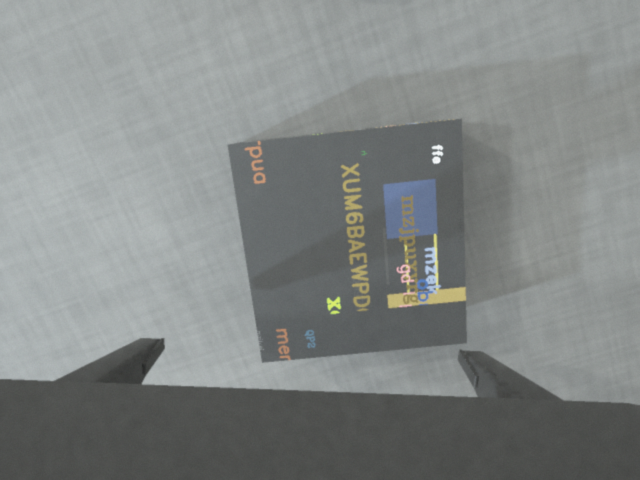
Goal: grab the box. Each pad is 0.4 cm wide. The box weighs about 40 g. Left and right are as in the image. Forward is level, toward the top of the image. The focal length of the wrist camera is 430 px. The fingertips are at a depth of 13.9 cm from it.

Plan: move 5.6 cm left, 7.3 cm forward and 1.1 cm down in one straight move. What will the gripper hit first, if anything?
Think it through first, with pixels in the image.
Path of the gripper's tip: (311, 349) to (127, 116)
Height above the table: 4.4 cm to 3.4 cm
Nothing is in the way.
Answer: Nothing
